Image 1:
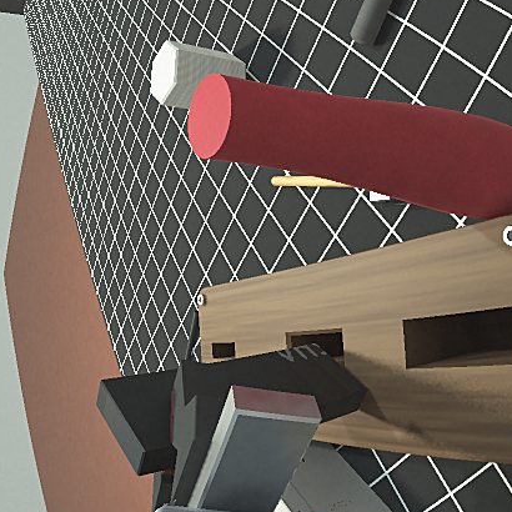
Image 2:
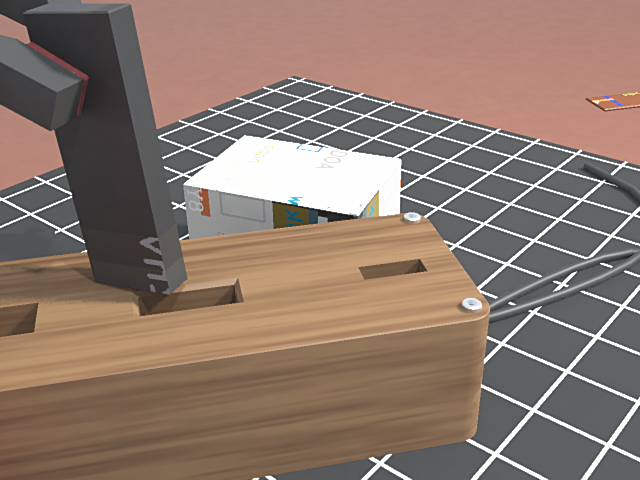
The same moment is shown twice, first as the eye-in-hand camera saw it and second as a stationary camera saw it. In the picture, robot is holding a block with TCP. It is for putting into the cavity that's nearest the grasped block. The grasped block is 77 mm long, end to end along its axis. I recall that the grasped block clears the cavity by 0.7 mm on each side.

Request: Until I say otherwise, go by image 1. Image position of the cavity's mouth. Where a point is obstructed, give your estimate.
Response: (313, 348)
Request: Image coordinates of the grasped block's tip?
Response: (336, 375)
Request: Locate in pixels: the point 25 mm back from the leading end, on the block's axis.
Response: (280, 391)
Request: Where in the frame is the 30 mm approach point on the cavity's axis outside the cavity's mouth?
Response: (240, 357)
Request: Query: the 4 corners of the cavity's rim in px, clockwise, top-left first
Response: (287, 335), (339, 332), (341, 363), (289, 363)
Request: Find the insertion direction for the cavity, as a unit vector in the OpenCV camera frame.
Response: [0.89, 0.04, 0.46]
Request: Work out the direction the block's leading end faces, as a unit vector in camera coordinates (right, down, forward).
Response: [0.85, 0.01, 0.53]
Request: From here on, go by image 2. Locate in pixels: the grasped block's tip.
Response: (141, 281)
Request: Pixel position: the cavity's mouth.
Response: (187, 296)
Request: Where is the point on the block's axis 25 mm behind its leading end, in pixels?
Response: (122, 202)
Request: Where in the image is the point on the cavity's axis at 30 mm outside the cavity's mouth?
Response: (176, 201)
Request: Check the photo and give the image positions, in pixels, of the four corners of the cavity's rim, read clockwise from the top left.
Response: (137, 293), (233, 280), (238, 300), (138, 313)
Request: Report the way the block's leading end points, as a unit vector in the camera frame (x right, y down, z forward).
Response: [0.10, 0.88, 0.47]
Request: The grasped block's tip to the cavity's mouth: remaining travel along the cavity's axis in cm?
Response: 0.1 cm
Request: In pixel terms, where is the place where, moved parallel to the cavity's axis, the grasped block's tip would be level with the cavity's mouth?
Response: (141, 285)
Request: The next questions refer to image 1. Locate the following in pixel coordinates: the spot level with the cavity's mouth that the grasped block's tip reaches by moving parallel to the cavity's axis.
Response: (339, 375)
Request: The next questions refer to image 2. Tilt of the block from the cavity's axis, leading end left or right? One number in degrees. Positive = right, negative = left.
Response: 4
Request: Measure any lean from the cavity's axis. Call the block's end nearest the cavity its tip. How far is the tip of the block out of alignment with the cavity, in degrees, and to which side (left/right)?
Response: 4 degrees, right
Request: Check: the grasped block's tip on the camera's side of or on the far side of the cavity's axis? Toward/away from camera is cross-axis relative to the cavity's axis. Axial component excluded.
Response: Far side
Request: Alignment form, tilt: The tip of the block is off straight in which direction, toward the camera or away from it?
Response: The tip is off straight by 3° toward the camera.
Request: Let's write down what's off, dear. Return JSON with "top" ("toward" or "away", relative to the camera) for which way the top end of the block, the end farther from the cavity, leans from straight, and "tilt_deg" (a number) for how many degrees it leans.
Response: {"top": "away", "tilt_deg": 3}
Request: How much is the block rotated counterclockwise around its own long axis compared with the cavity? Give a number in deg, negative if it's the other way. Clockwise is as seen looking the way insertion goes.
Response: -36
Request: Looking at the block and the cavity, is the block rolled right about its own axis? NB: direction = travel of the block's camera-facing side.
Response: No
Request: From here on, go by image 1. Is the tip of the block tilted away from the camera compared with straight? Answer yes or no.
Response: yes
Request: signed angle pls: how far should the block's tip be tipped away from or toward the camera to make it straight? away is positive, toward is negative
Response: -4°
